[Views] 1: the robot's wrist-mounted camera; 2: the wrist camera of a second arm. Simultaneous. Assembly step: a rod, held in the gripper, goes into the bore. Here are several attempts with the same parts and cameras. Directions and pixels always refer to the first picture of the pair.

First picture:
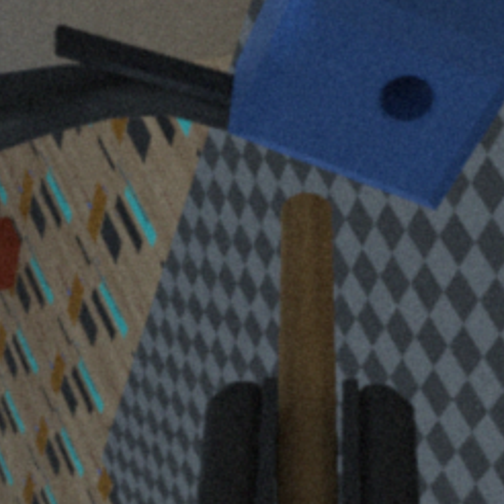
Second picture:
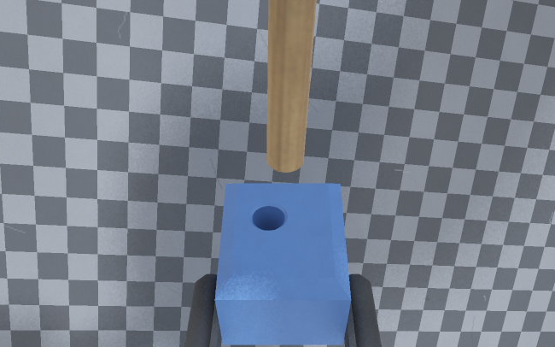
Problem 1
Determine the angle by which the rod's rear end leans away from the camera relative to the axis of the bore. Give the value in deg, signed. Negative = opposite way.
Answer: +3
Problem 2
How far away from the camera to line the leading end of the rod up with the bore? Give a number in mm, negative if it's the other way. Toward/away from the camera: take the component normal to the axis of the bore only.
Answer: +1.9
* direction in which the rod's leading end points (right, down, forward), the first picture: [0.00, -0.72, 0.69]

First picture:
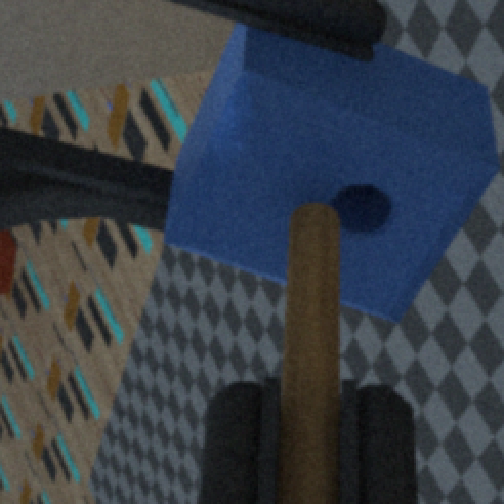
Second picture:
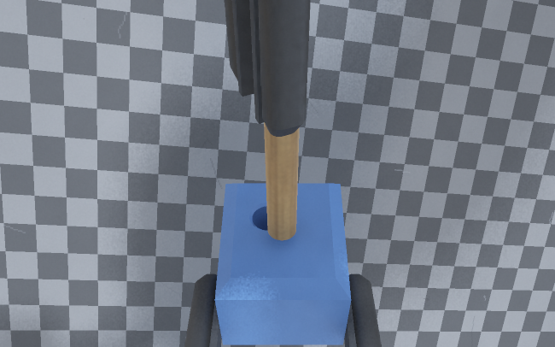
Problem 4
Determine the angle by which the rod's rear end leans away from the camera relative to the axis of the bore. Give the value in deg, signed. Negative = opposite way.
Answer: 0
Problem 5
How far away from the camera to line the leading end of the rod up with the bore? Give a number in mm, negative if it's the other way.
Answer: -0.5
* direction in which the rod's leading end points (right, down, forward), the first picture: [0.02, -0.69, 0.72]

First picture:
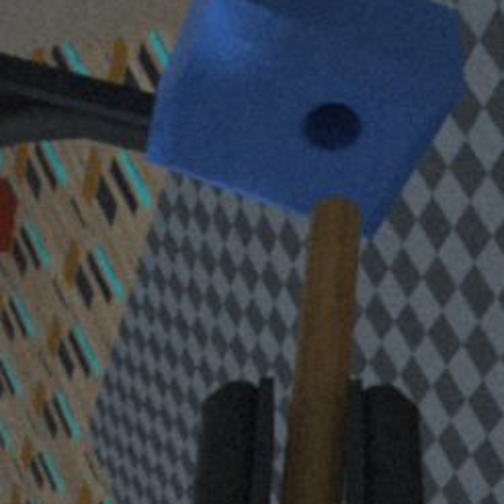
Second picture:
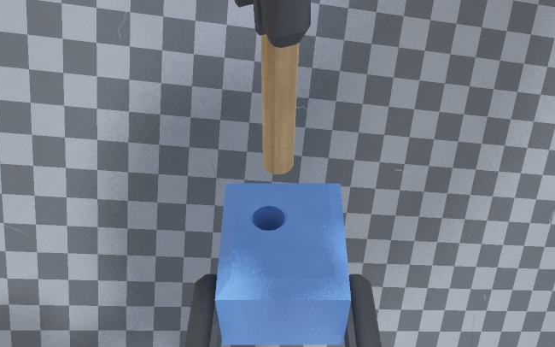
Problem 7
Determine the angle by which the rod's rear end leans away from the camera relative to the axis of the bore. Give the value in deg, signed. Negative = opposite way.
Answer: 0
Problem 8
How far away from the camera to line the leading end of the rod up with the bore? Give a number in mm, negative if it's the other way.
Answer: -1.9
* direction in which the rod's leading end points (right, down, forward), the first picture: [0.08, -0.71, 0.70]

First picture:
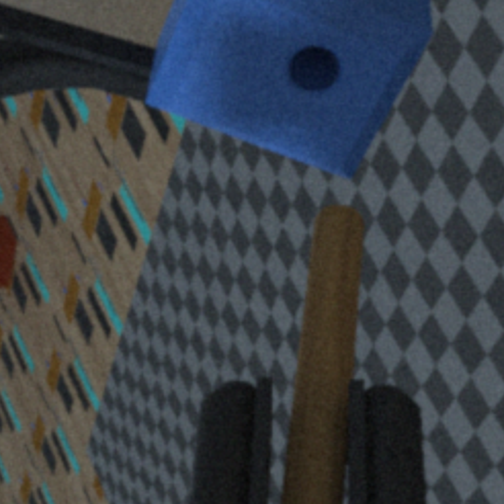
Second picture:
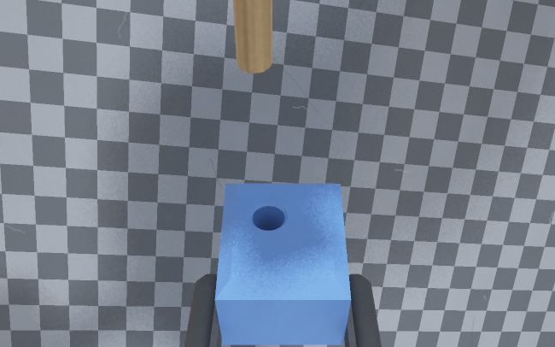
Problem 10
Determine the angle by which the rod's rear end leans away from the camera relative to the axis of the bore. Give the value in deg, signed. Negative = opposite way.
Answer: 0
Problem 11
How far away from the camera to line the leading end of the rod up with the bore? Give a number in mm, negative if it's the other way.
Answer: +0.2
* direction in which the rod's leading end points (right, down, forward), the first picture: [0.08, -0.69, 0.72]

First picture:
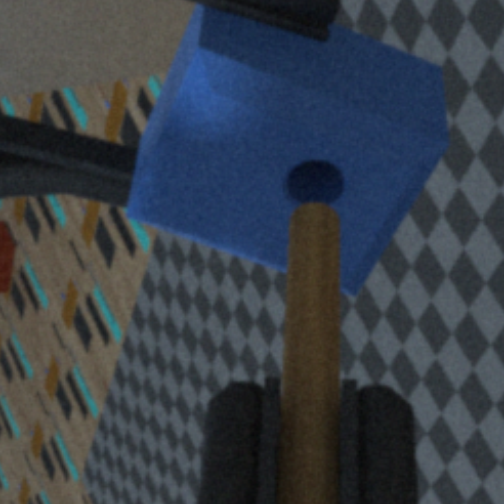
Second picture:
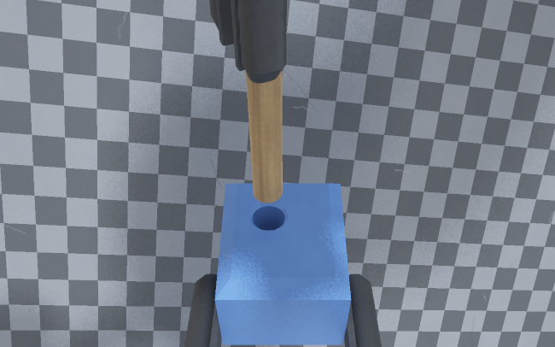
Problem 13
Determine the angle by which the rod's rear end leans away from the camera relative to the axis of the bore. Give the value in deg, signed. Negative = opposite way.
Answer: 0
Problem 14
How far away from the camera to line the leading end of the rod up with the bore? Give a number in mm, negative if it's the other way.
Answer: 0.0
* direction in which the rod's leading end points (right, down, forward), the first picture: [0.02, -0.69, 0.72]

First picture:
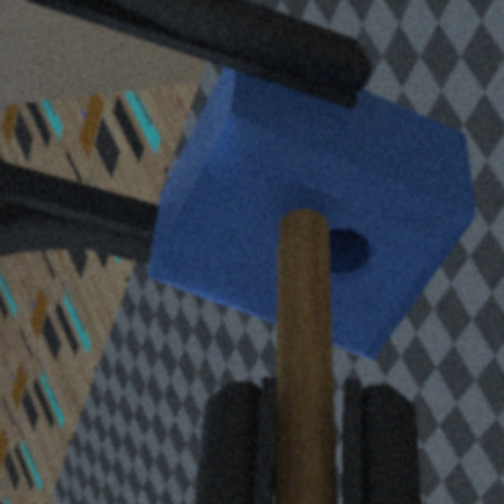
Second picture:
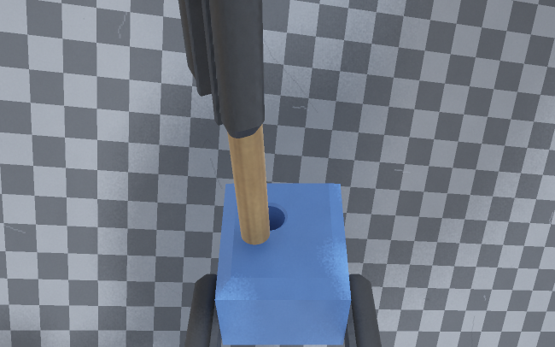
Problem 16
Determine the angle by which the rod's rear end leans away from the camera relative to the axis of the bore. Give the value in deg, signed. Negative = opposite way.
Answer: -1
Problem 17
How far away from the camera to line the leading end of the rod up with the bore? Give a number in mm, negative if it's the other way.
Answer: +3.8
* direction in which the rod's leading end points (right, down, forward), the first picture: [0.00, -0.67, 0.74]
